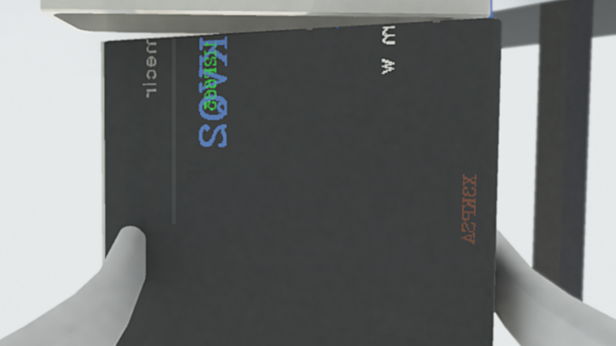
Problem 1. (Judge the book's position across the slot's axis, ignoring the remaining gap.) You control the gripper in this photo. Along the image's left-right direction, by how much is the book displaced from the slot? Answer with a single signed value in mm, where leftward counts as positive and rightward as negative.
-5 mm

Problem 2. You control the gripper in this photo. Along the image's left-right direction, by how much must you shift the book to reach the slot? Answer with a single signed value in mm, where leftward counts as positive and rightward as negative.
+5 mm
